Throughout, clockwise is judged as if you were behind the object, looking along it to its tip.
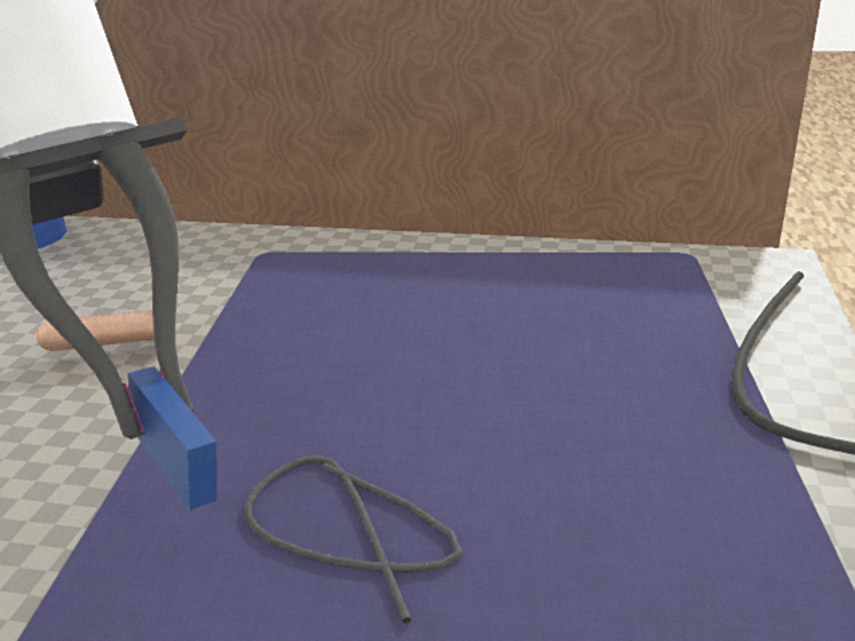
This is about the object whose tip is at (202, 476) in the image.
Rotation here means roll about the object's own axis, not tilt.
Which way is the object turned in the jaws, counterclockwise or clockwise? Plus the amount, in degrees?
counterclockwise, 10 degrees
